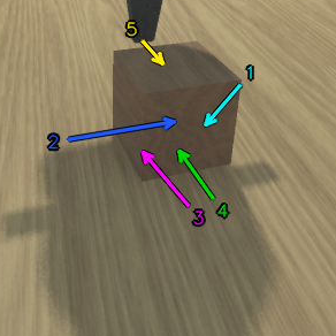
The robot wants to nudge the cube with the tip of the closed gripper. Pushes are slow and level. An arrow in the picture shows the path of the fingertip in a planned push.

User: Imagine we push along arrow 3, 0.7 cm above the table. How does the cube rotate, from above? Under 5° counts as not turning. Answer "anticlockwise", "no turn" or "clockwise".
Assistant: clockwise
